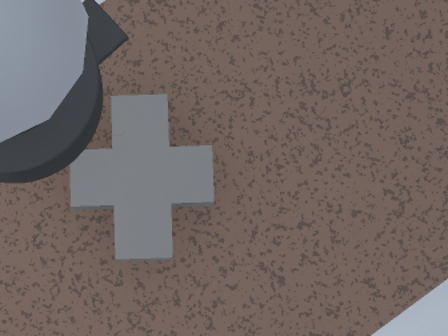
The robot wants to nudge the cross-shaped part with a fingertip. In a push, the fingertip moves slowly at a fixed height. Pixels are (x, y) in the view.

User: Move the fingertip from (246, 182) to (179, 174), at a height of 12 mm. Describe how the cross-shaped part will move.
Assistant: It slides along with almost no turn.
